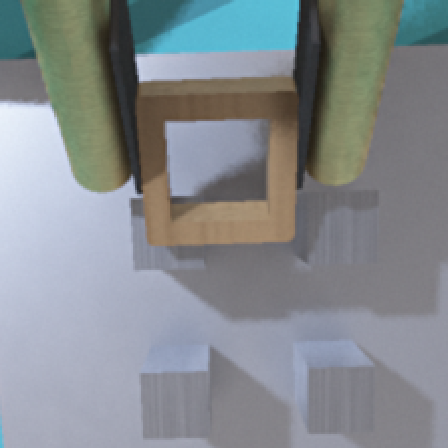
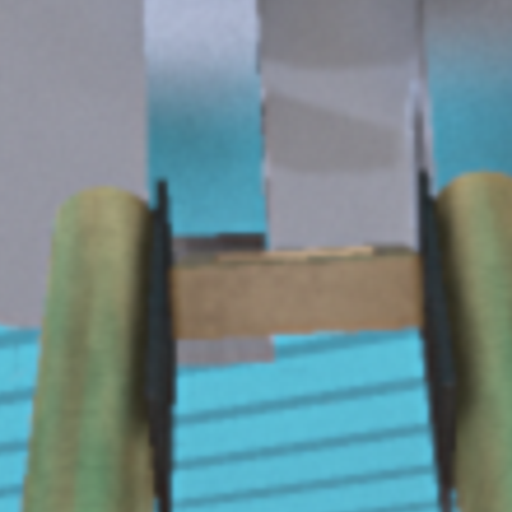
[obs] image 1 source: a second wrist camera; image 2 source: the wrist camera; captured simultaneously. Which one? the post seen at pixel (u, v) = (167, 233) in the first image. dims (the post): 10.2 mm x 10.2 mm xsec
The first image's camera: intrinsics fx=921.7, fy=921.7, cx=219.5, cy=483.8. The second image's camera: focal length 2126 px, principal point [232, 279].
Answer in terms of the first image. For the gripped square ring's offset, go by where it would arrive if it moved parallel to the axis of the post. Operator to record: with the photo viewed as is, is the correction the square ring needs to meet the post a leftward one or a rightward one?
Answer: Leftward
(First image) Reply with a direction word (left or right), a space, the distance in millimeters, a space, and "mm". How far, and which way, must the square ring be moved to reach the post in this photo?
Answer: left 7.2 mm
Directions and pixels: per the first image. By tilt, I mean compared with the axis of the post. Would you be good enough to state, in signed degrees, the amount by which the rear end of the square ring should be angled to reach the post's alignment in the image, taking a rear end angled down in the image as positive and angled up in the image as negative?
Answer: -24°
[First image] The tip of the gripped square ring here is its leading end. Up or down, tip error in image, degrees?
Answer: Up 24°
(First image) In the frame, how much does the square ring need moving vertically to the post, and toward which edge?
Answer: 10.5 mm, toward the bottom edge
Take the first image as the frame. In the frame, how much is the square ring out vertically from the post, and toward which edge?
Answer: 10.5 mm, toward the top edge
